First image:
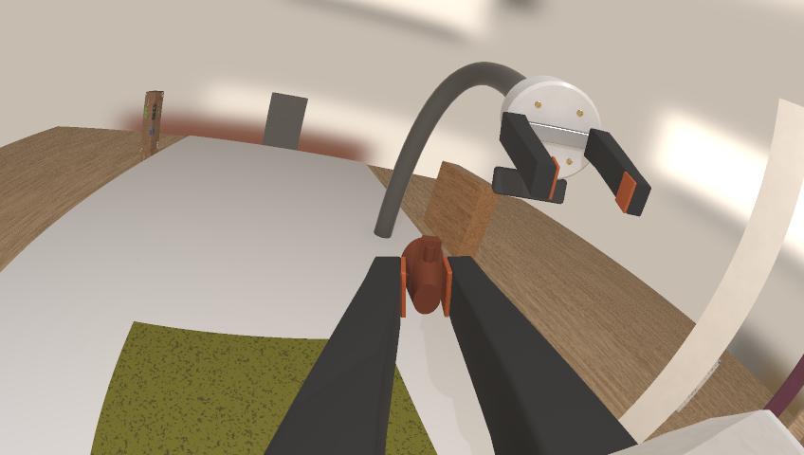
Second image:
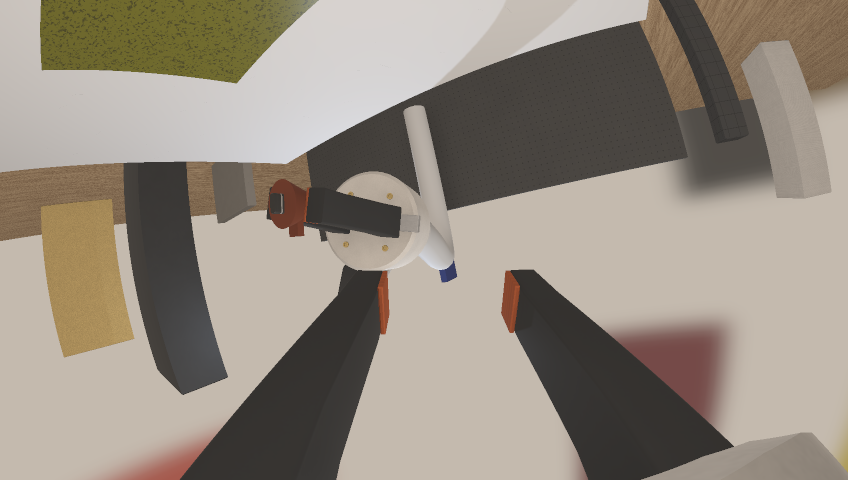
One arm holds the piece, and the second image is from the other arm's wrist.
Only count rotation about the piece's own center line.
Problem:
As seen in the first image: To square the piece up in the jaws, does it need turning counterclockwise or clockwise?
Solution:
Counterclockwise

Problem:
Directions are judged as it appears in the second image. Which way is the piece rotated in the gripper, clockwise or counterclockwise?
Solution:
Counterclockwise

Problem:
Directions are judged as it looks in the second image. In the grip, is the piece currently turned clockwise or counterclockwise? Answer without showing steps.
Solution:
Counterclockwise
